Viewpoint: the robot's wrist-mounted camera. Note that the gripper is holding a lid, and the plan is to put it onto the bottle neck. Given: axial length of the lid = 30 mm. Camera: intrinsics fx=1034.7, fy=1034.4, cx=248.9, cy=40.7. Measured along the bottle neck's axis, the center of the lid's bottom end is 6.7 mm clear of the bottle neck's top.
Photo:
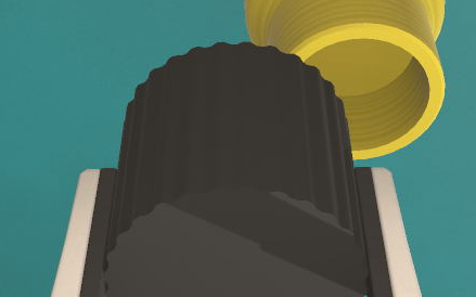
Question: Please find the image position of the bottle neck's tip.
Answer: (358, 96)
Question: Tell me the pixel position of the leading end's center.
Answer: (235, 132)
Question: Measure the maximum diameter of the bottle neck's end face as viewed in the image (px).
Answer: 167 px
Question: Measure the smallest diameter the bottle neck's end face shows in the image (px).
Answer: 129 px
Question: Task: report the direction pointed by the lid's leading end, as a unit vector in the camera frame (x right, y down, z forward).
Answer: [-0.01, -0.58, 0.82]
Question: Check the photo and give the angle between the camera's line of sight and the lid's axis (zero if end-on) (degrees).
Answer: 40°
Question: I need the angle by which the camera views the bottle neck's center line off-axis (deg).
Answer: 39°
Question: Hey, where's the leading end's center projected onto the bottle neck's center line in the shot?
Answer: (362, 124)
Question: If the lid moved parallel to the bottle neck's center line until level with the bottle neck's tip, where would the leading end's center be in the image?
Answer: (235, 105)
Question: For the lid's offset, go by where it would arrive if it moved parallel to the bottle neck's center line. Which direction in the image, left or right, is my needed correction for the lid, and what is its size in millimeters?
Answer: Right, 19.3 mm
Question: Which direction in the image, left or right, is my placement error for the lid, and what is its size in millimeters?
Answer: Left, 19.3 mm
